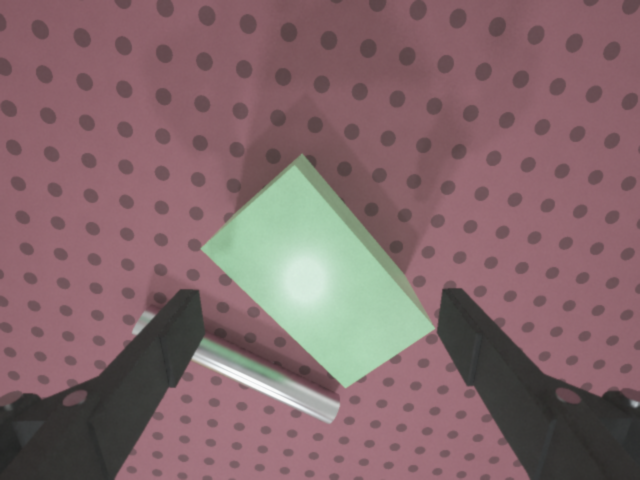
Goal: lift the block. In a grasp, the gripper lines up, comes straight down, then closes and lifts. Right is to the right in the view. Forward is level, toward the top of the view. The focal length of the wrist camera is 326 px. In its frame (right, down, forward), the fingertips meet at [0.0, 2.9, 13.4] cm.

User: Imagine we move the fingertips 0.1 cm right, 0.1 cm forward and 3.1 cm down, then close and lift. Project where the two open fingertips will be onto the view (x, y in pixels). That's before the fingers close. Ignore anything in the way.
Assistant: [224, 277] and [419, 276]

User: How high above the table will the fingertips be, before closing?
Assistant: 4.9 cm

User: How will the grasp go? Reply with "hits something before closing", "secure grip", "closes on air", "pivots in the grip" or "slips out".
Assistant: secure grip

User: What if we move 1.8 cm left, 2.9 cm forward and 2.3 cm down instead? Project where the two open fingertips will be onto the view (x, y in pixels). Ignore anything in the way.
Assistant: [173, 228] and [388, 226]

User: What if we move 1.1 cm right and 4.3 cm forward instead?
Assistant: [218, 210] and [481, 209]

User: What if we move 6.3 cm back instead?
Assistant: [218, 427] and [422, 426]
